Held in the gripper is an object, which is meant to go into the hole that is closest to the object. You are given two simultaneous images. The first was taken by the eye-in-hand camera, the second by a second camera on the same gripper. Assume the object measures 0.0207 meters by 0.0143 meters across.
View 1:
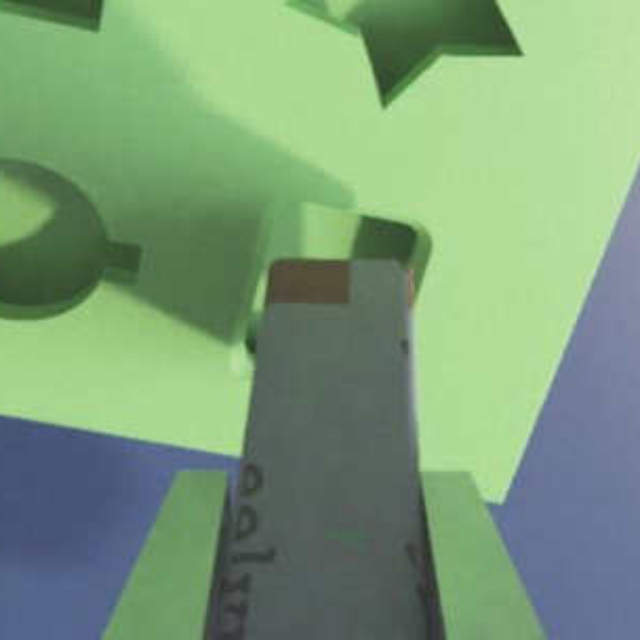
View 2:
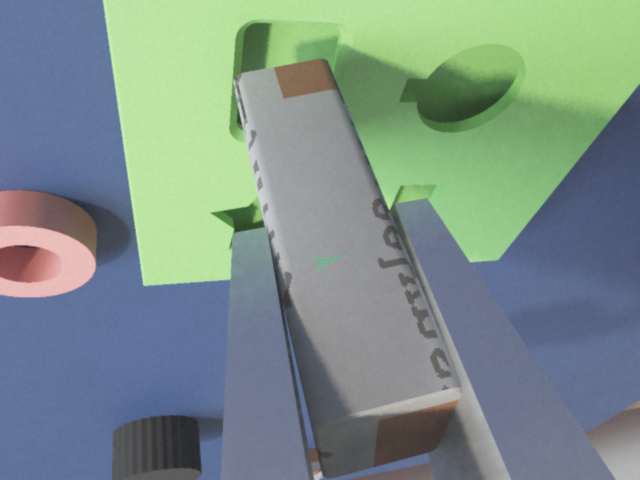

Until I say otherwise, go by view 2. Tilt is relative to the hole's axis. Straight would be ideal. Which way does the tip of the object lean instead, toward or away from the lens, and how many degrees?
Away from the lens, 2°
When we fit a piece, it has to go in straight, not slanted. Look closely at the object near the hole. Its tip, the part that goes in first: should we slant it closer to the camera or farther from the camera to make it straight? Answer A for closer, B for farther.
A
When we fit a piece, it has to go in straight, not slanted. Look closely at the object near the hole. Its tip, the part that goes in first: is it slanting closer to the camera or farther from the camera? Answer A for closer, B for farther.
B
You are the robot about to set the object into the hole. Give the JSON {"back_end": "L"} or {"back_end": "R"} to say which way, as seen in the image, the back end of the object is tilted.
{"back_end": "R"}
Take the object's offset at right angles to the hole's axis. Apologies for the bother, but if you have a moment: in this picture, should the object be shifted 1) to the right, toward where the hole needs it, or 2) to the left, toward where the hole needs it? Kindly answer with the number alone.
1
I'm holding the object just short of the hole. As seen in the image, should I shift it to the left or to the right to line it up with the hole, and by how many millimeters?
To the right, 1.2 mm
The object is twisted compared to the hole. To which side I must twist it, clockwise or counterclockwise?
Clockwise
